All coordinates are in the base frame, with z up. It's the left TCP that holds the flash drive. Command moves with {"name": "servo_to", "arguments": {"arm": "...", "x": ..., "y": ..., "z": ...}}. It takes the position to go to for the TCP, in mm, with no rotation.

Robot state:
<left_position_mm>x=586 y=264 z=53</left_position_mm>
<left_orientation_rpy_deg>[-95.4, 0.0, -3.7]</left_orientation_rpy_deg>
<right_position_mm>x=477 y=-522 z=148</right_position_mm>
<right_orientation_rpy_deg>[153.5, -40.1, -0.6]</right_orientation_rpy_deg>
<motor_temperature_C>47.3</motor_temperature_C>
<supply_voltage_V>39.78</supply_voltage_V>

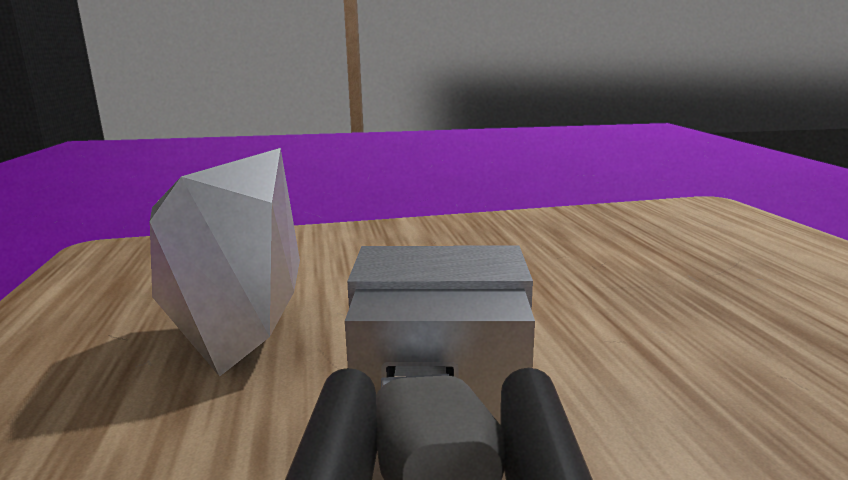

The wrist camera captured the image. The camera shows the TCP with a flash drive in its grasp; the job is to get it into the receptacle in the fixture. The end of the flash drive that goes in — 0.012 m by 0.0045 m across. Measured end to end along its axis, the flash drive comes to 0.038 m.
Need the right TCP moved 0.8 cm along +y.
{"name": "servo_to", "arguments": {"arm": "right", "x": 477, "y": -514, "z": 148}}
